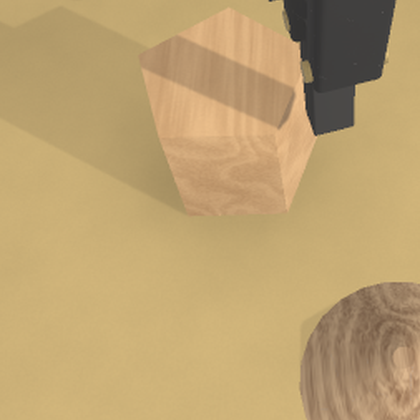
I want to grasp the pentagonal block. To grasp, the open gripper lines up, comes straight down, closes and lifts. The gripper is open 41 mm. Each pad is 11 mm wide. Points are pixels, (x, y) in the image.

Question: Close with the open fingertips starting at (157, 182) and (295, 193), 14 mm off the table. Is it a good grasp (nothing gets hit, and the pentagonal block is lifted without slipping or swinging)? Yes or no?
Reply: Yes
